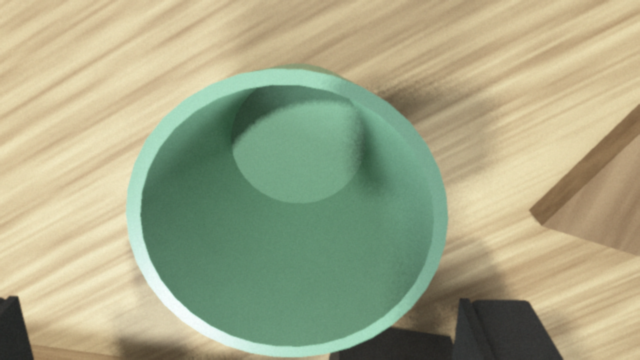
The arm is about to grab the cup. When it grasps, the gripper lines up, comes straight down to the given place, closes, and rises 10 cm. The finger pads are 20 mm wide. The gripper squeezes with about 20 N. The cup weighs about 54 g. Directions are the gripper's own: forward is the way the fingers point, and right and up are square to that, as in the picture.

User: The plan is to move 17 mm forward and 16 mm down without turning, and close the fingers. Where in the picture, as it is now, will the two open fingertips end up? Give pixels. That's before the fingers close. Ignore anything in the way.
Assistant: (75, 338) and (434, 340)

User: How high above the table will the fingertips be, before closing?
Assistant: 76 mm

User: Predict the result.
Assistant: The fingers miss it, and close on air.

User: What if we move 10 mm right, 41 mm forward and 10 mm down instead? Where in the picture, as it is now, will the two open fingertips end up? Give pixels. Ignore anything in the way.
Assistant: (136, 270) and (452, 272)

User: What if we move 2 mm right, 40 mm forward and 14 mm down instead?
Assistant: (113, 284) and (427, 286)
